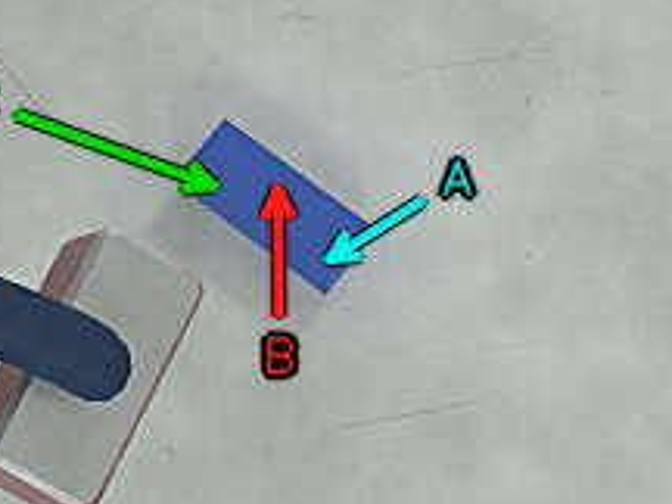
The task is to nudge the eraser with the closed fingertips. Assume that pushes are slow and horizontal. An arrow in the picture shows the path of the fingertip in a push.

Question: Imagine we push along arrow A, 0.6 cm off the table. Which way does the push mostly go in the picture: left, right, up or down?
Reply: left

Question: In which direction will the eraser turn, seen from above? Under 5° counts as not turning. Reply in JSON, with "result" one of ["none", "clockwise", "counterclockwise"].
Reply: {"result": "clockwise"}
